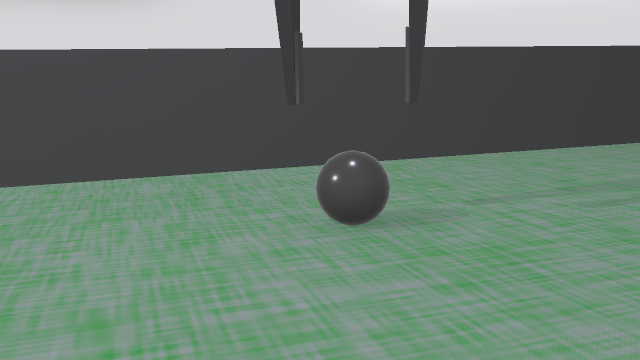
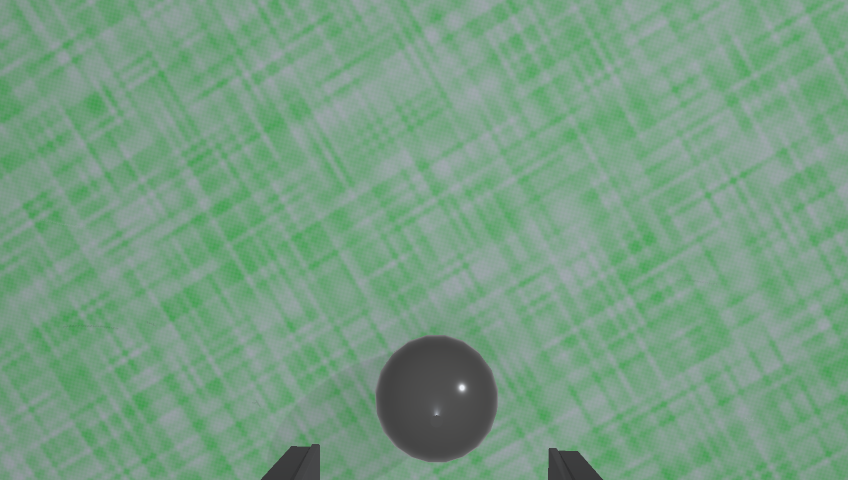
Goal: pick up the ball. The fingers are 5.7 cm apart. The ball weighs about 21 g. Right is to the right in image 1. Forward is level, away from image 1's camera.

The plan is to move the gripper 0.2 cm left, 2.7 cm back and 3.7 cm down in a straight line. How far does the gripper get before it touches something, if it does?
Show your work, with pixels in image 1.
Path of the gripper's tip: (353, 103) to (353, 180)
Height above the table: 6.6 cm to 2.9 cm
Nothing is in the way.
Answer: All the way
